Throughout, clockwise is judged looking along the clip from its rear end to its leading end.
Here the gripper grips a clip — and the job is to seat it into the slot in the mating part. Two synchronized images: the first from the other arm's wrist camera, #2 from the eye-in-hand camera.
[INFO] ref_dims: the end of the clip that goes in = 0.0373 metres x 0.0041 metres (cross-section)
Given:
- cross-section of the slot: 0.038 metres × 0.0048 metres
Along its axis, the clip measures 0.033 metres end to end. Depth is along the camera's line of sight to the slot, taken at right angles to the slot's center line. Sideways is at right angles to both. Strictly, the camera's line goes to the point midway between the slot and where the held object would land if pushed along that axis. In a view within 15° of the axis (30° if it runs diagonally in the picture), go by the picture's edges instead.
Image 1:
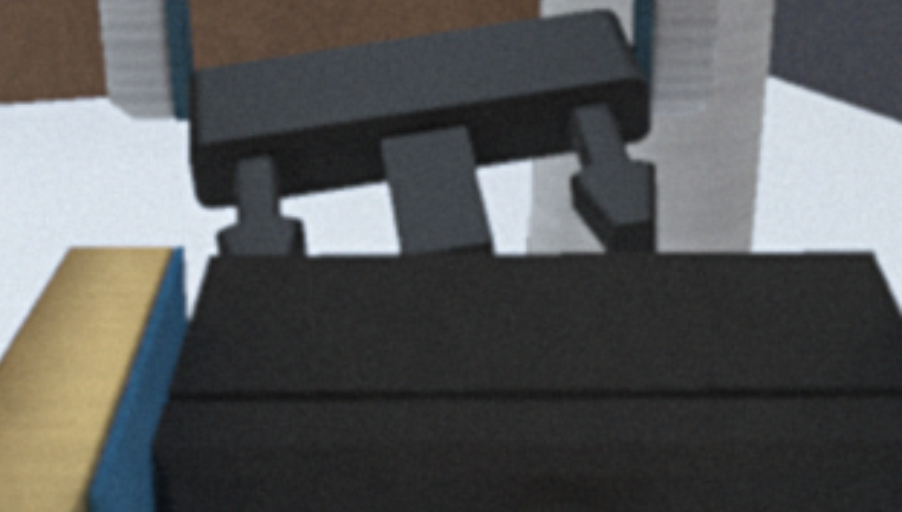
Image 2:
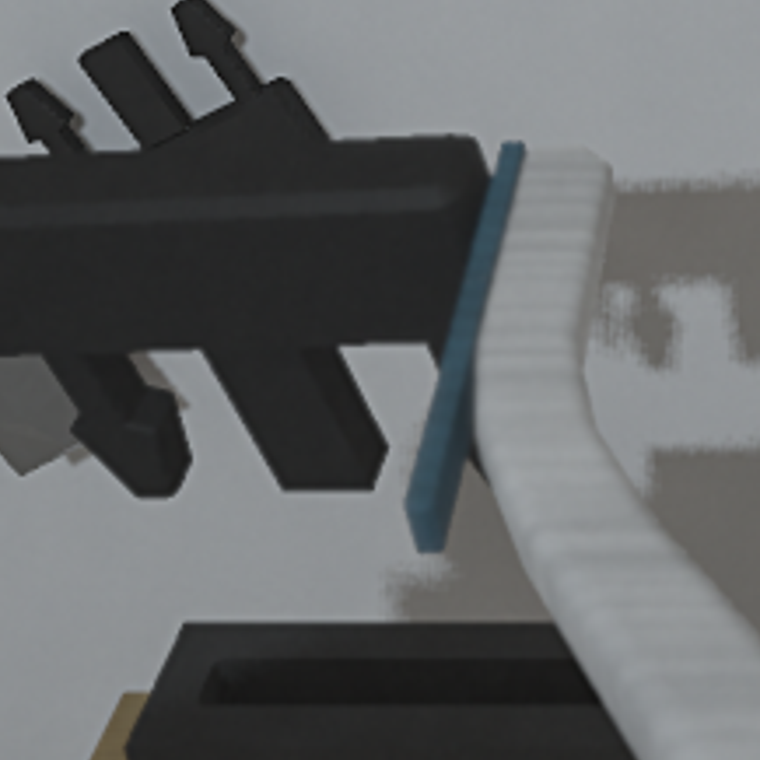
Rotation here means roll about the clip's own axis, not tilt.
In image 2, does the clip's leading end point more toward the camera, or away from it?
away
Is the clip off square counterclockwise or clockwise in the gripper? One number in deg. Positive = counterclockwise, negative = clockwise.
-5
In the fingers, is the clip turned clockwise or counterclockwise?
clockwise
